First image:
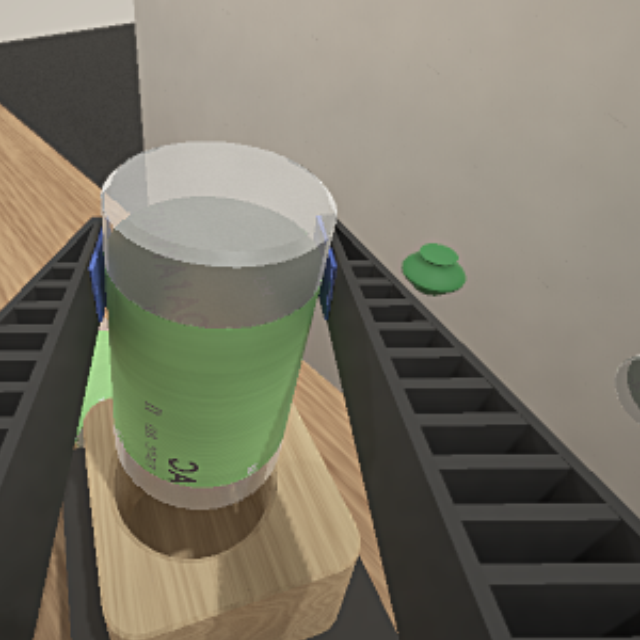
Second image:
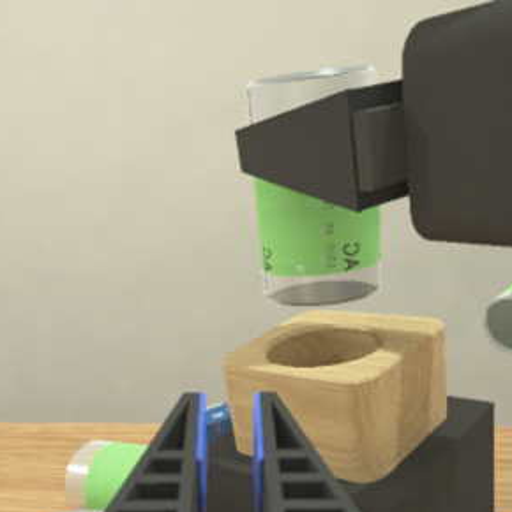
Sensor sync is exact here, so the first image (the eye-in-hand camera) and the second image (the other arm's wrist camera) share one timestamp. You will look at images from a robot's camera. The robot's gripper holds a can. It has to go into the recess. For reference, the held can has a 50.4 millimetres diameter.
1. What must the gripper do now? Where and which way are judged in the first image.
Tilt the can's tail end 3.6° left, pivoting on its lower end. Move the can 0.2 cm left and 0.1 cm farther from the camera. Then slide it straight in.
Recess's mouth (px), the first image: (192, 471)
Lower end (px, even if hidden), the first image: (198, 430)
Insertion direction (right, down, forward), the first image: [-0.01, 0.83, 0.56]
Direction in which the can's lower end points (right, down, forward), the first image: [-0.07, 0.82, 0.56]
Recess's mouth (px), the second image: (322, 343)
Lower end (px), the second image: (322, 292)
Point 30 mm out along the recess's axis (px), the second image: (315, 278)
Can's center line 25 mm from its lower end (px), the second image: (319, 234)
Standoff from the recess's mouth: 2.3 cm
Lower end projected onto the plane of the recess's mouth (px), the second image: (327, 342)
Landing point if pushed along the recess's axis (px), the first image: (198, 474)
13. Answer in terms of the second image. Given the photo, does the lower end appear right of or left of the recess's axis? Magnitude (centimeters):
0.2 cm right
